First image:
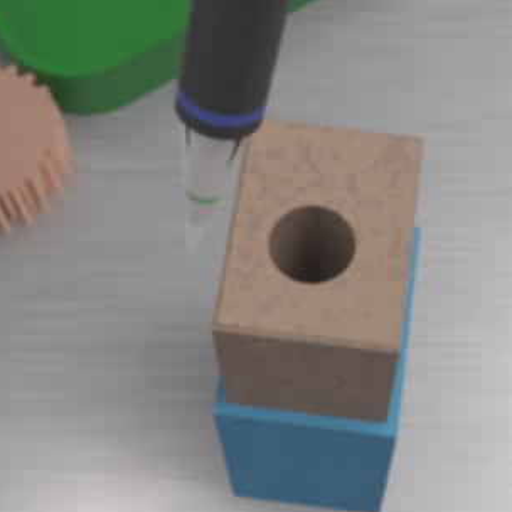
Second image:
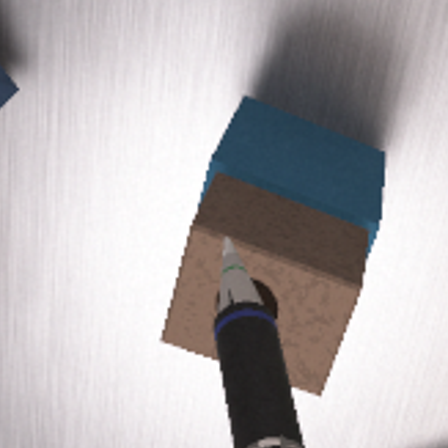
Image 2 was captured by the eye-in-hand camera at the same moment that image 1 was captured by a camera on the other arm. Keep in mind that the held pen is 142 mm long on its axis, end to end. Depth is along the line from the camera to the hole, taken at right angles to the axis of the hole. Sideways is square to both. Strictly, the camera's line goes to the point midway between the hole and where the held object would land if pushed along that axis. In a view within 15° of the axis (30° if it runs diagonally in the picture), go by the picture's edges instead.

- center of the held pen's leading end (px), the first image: (191, 248)
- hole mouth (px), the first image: (312, 244)
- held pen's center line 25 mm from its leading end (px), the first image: (225, 79)
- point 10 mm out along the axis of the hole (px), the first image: (311, 205)
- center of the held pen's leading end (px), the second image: (227, 239)
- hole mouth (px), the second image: (246, 307)
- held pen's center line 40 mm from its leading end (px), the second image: (263, 418)
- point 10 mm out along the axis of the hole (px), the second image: (238, 332)
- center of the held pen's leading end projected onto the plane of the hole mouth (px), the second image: (233, 223)
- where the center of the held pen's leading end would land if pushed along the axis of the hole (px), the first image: (197, 275)
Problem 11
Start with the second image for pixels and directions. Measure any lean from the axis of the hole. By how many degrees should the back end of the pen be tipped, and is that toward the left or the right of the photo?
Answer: 19°, toward the left.
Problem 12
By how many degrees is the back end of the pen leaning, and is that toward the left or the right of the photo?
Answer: 19°, toward the right.
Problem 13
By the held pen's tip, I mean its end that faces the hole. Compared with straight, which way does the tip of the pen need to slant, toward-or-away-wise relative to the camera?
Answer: Away from the camera
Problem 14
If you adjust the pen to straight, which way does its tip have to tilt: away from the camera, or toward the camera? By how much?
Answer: Away from the camera, 10 degrees
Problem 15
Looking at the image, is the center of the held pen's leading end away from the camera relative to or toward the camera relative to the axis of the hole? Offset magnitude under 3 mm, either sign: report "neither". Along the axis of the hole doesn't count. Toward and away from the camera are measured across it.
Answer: toward
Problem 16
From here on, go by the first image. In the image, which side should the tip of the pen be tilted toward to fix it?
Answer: Right
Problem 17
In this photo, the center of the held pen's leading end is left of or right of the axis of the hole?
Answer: left
